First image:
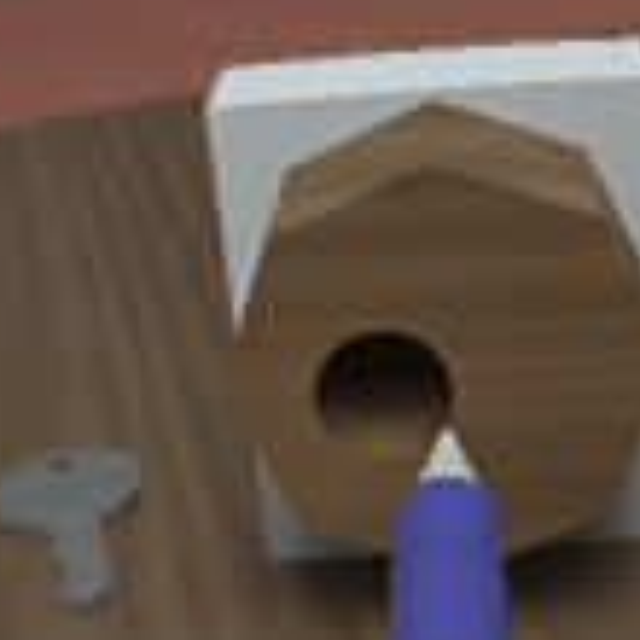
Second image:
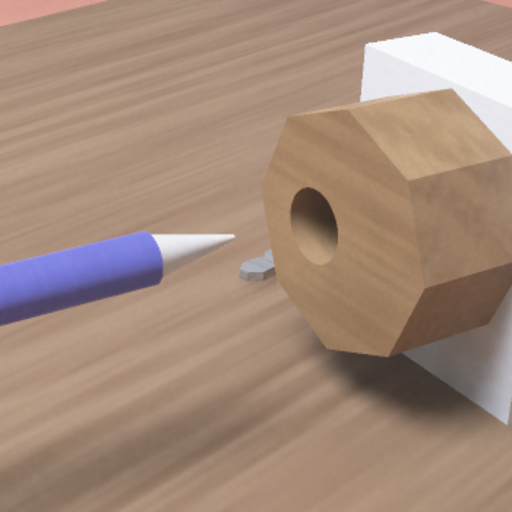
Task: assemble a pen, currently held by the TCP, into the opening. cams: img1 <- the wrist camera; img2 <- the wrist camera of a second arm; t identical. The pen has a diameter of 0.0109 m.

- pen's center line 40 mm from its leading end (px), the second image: (57, 281)
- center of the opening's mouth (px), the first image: (383, 394)
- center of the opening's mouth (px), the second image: (313, 226)

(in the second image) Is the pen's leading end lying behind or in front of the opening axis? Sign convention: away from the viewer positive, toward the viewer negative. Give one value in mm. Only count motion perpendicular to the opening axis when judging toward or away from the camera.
-11

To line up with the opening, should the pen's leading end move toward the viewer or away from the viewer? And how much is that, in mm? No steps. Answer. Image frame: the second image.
away, 11 mm
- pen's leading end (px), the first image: (447, 435)
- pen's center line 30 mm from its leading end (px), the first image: (447, 574)
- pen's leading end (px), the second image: (233, 237)
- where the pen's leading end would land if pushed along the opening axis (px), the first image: (447, 337)
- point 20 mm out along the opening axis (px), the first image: (378, 467)
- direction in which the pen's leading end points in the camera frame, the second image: [0.83, -0.21, 0.51]
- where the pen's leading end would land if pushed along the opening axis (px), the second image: (340, 210)
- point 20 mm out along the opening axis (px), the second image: (238, 245)
